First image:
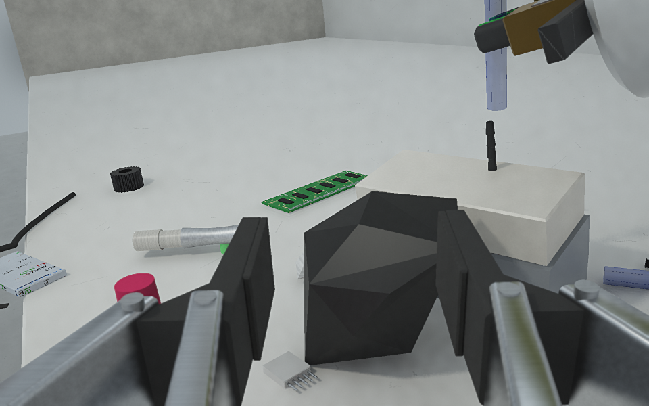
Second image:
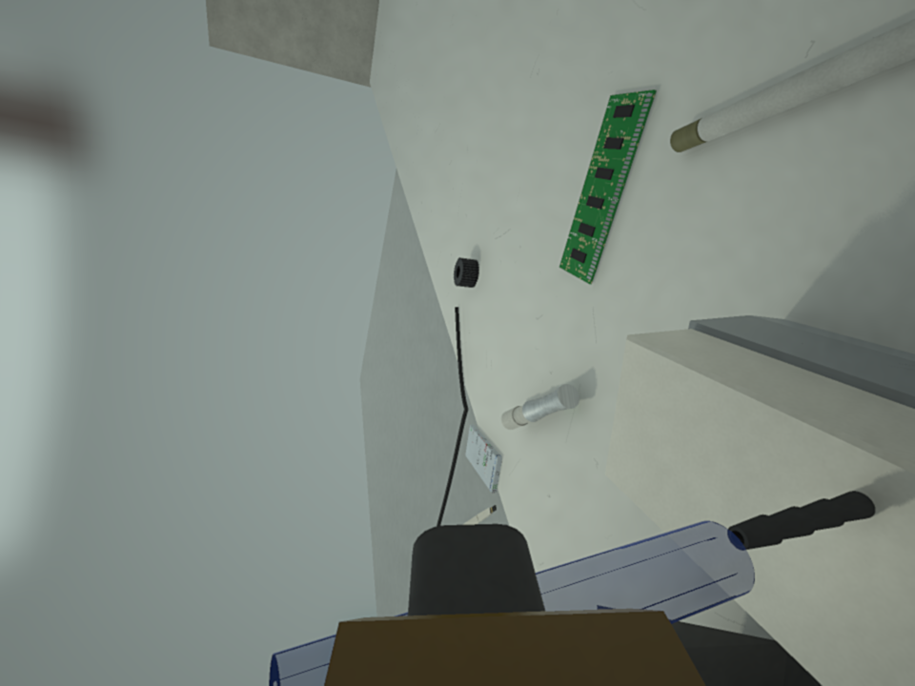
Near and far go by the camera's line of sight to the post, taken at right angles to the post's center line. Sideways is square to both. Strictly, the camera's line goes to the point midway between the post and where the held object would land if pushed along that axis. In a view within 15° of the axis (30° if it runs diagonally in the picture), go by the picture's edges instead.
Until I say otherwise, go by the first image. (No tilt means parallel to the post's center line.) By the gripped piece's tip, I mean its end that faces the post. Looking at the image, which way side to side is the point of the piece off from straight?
Left
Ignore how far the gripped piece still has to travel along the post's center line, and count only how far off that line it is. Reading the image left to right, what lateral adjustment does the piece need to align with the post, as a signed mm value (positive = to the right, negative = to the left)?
-4 mm
